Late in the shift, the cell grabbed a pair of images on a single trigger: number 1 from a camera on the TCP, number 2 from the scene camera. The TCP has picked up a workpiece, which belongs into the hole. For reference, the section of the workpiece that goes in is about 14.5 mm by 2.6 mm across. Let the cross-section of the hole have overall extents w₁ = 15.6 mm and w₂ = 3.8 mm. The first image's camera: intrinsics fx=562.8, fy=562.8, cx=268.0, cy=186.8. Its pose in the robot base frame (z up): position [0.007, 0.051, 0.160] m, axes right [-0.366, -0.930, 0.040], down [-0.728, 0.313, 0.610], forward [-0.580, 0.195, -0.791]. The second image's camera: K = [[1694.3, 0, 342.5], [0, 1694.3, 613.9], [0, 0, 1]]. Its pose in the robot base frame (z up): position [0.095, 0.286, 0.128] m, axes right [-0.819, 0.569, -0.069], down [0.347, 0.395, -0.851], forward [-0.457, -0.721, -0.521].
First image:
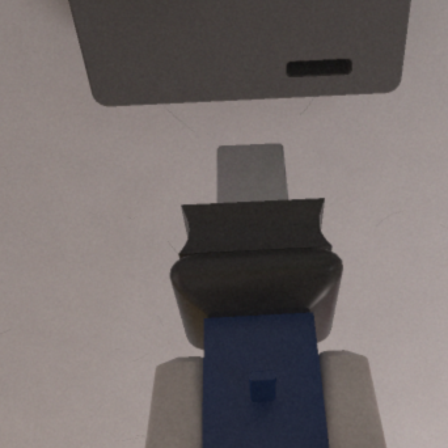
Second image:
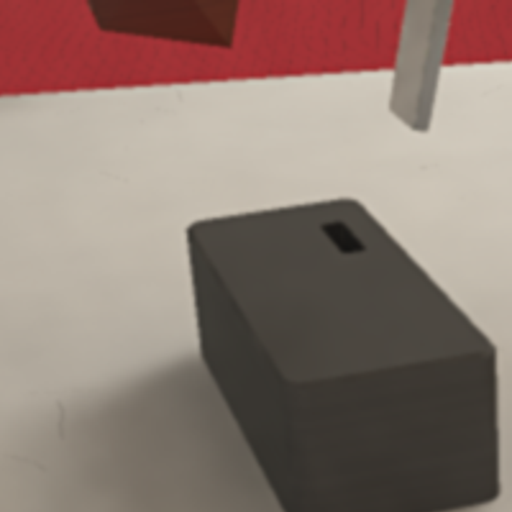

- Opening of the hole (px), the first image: (319, 67)
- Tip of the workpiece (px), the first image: (250, 148)
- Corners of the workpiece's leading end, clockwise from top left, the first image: (218, 145), (281, 143), (281, 150), (219, 153)
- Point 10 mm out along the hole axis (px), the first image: (323, 87)
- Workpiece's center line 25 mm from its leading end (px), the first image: (255, 245)
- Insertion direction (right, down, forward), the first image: [-0.04, -0.61, 0.79]
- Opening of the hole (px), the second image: (342, 237)
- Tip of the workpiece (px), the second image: (408, 120)
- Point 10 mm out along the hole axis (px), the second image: (338, 178)
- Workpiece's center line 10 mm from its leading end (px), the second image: (420, 53)
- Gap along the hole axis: 0.0226 m
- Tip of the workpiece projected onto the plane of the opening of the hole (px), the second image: (415, 263)
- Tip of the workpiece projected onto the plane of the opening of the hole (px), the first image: (248, 98)
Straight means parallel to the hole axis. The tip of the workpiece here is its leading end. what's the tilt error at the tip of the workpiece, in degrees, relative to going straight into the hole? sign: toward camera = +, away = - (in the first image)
+14°
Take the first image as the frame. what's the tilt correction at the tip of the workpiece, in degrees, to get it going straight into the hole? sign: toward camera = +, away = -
-14°
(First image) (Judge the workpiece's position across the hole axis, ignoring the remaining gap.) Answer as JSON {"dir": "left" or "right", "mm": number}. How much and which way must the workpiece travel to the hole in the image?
{"dir": "right", "mm": 18.1}
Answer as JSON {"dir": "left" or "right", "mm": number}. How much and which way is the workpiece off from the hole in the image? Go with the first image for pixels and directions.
{"dir": "left", "mm": 18.1}
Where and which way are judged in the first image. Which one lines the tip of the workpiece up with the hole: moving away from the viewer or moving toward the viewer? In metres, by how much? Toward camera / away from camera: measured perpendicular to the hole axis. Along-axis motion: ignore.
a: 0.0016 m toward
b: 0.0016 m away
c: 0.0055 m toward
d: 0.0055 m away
c
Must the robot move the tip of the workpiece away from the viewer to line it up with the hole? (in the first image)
No
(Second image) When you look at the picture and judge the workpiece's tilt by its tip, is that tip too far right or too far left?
The tip is too far left.
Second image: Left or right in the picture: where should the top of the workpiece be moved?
Left
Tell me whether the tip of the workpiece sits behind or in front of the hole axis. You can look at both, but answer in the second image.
In front
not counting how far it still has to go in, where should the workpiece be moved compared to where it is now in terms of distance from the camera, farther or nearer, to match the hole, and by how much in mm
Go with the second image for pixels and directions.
farther, 15.0 mm
